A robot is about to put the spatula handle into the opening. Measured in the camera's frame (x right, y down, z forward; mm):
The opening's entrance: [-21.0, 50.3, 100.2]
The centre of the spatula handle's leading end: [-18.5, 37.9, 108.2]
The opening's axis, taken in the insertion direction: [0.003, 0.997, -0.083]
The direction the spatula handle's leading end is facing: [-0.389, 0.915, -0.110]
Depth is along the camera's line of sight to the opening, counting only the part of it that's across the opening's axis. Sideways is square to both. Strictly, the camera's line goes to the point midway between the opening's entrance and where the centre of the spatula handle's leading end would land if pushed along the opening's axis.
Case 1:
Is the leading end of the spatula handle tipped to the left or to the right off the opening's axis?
Left

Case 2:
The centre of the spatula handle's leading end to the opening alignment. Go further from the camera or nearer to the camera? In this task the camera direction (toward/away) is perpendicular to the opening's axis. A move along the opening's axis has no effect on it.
Nearer

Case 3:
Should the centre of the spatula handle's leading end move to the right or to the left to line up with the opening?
Left
